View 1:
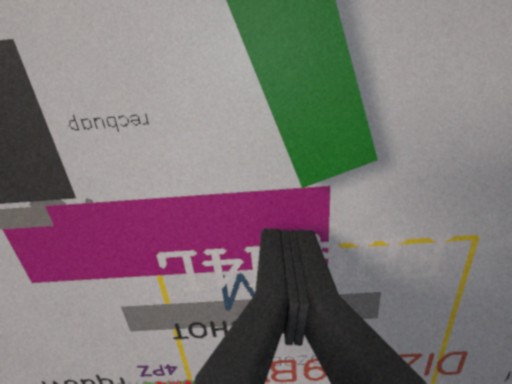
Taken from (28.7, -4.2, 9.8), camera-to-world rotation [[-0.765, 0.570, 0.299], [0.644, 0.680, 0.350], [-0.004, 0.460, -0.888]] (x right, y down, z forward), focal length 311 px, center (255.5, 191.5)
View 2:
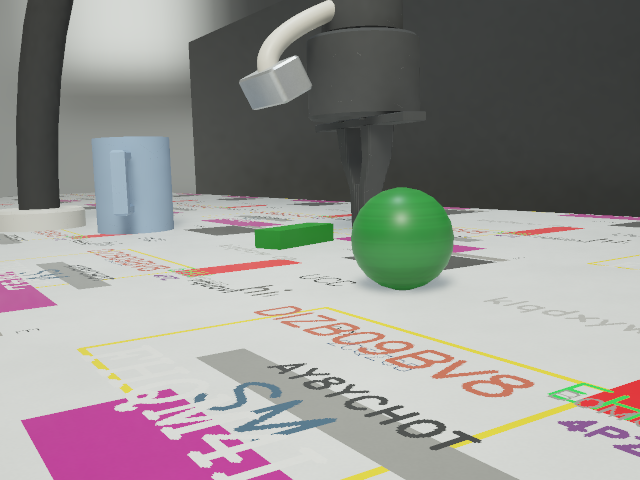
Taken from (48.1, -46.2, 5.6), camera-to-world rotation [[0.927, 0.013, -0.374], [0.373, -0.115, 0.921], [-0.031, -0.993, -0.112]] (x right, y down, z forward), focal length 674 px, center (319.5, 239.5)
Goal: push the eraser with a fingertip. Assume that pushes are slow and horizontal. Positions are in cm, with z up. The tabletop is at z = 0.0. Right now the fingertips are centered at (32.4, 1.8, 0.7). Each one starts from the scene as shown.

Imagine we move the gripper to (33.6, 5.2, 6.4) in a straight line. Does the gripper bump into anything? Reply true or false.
false

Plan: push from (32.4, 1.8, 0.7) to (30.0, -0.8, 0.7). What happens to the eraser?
It slides along with almost no turn.

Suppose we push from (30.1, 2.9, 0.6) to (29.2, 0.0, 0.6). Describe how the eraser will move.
It slides along with almost no turn.

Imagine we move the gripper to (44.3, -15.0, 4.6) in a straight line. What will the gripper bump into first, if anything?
Nothing

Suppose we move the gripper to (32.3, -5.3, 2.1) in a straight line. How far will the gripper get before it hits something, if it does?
All the way
